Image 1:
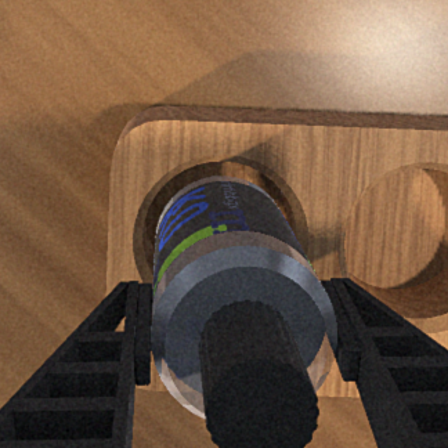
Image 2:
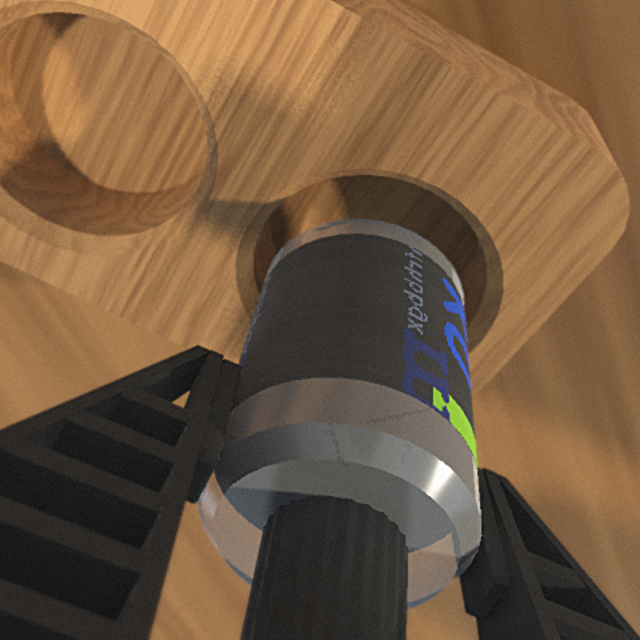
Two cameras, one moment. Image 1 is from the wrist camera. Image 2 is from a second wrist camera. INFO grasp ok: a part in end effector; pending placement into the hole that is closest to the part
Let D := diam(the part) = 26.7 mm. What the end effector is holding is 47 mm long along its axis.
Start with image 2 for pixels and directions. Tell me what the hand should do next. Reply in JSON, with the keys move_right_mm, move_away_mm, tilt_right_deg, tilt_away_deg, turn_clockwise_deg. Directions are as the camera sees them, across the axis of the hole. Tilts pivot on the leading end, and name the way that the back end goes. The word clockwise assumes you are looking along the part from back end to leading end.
{"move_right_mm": 0.3, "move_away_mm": -1.1, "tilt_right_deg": 0, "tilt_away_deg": 0, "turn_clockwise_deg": 0}
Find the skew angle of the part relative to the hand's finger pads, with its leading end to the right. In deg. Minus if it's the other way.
0
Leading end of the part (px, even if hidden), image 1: [220, 236]
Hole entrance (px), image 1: [220, 241]
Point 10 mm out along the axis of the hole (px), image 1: [226, 265]
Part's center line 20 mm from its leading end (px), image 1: [232, 288]
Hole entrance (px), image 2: [367, 285]
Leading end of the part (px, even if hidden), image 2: [363, 292]
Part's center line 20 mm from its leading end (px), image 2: [350, 411]
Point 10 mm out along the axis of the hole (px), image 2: [361, 337]
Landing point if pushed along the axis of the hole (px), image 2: [364, 291]
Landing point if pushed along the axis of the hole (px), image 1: [220, 236]
